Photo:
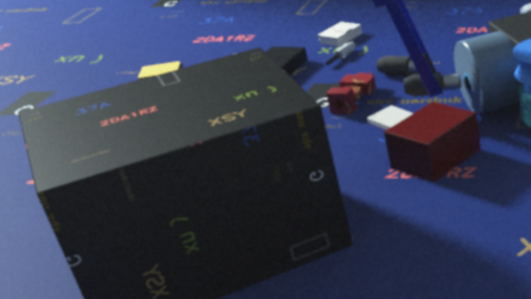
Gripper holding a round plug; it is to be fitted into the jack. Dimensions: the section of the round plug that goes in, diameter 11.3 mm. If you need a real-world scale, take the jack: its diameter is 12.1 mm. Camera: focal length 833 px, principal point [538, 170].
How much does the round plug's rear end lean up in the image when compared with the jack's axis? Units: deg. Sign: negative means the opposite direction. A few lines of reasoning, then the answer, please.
Tip at [461, 81]
30 mm back along its center line: [419, 85]
If it were straight, that would be at [422, 91]
The difference has a component of 7.1 px up in the image
At about 1.4 px/mm, that's 7.1 / 1.4 = 5.1 mm
Its rear end leans asin(5.1 / 30) = 10° that way, so its tip points down in the image
Answer: 10
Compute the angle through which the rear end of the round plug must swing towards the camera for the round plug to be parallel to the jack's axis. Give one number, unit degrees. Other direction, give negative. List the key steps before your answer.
If it were straight, the round plug would be seen about 73° from end-on
It's seen about 90° from end-on
Its rear end leans 90 - 73 = 17° farther from the camera, so its tip points closer to the camera
Answer: 17
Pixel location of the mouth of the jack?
[467, 83]
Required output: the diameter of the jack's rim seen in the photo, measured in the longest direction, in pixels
17 px
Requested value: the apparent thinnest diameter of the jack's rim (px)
5 px
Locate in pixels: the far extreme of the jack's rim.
[465, 84]
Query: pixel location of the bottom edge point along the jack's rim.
[470, 91]
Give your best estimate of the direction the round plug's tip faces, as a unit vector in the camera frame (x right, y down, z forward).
[0.99, -0.10, 0.09]
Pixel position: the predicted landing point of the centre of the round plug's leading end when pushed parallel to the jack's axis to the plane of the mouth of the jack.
[464, 80]
